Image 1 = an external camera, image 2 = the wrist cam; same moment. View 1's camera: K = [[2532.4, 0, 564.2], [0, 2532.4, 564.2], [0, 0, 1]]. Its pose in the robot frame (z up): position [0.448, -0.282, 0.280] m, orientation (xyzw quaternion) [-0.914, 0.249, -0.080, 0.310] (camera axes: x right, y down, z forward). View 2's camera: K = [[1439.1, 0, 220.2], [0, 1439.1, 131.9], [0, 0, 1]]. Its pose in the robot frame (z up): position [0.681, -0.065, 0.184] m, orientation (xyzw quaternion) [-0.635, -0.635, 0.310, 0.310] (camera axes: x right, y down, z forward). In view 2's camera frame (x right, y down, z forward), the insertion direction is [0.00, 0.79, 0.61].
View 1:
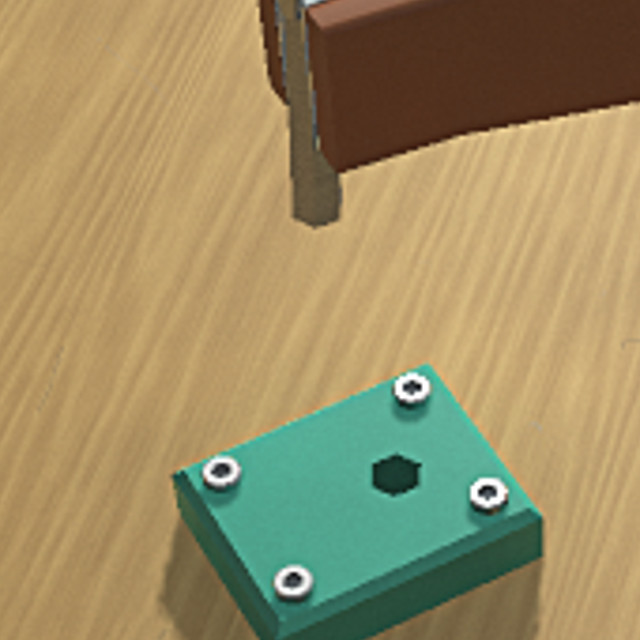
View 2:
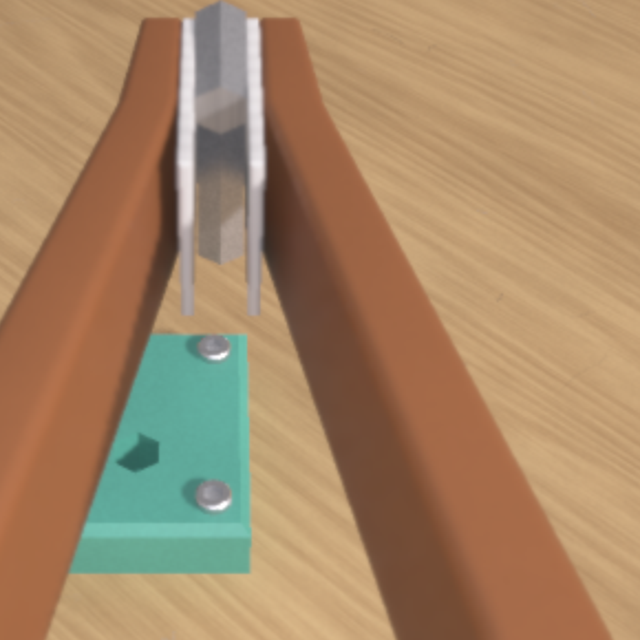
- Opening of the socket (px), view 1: (395, 475)
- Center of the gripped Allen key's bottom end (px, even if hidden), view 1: (317, 212)
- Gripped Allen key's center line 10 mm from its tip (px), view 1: (315, 152)
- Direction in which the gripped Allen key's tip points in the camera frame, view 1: [-0.05, 0.63, 0.77]
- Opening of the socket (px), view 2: (136, 452)
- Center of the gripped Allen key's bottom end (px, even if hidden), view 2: (220, 247)
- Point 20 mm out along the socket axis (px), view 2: (131, 361)
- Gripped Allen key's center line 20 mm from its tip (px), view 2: (220, 139)
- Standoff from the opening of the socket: 41 mm
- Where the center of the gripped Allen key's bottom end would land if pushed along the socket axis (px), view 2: (220, 443)
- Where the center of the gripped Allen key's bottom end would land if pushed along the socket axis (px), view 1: (342, 419)
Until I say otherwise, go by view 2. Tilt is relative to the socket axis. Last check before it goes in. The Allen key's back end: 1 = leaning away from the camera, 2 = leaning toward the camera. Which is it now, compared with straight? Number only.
2
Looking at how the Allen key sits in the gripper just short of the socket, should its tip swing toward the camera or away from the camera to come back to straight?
Its tip should swing 4° toward the camera.
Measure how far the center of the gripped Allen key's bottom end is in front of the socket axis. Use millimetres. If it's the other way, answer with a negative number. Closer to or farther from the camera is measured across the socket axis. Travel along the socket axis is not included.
-1
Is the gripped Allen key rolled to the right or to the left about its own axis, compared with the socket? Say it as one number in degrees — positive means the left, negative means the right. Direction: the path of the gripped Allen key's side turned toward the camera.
0
